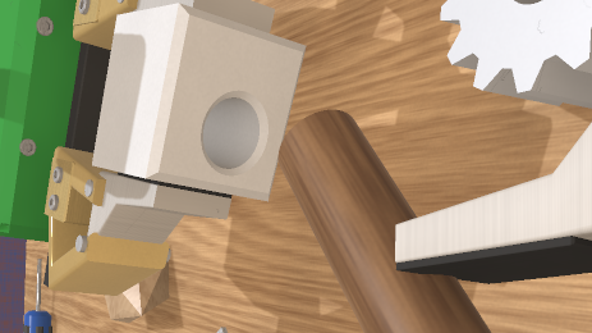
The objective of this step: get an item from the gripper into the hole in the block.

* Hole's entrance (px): [235, 134]
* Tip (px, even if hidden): [313, 139]
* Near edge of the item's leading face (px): [289, 134]
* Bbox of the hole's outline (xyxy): [206, 97, 263, 169]
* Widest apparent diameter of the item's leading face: 63 px
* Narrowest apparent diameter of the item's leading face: 42 px
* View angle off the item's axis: 43.3 deg
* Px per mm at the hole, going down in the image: 4.7
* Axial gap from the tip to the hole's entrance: 36.3 mm
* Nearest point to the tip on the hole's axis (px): [347, 146]
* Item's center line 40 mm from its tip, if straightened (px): [517, 159]
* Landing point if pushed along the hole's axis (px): [205, 128]
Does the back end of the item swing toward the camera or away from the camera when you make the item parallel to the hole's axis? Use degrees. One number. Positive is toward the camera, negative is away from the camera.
-9.9
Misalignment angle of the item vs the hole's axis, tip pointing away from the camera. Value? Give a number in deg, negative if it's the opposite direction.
9.9
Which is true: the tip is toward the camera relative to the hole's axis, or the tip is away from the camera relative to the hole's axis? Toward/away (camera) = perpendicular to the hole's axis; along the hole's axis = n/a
Toward
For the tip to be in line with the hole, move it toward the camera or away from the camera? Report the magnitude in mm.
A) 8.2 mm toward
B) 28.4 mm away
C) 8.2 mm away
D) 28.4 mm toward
C
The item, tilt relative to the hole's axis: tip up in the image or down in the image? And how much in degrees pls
Up, 32.1 deg
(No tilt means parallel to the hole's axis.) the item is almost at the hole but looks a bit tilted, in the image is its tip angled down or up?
its tip is angled up.
